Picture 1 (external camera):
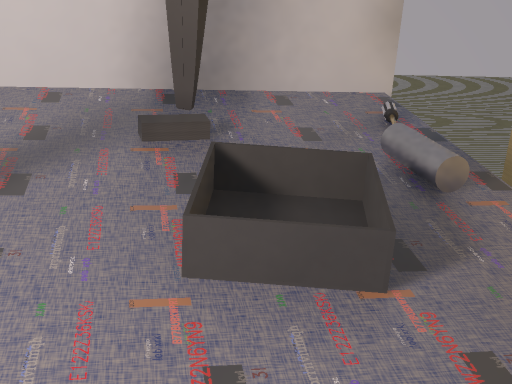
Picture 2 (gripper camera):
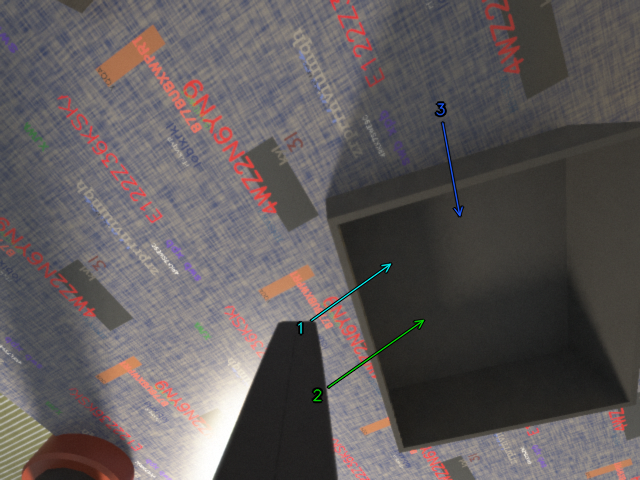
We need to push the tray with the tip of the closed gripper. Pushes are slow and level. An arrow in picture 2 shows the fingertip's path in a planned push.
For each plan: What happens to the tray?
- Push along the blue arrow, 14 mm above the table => It slides along with almost no turn.
